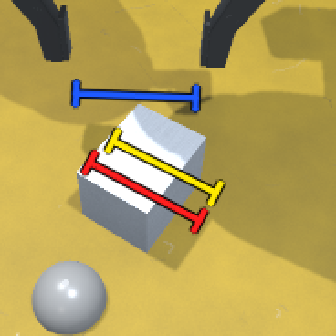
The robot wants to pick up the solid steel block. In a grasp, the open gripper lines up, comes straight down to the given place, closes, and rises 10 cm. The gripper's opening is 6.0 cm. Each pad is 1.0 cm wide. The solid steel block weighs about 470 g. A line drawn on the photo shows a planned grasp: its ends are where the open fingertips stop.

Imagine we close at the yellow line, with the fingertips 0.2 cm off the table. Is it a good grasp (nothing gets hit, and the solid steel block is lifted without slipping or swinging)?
Yes.
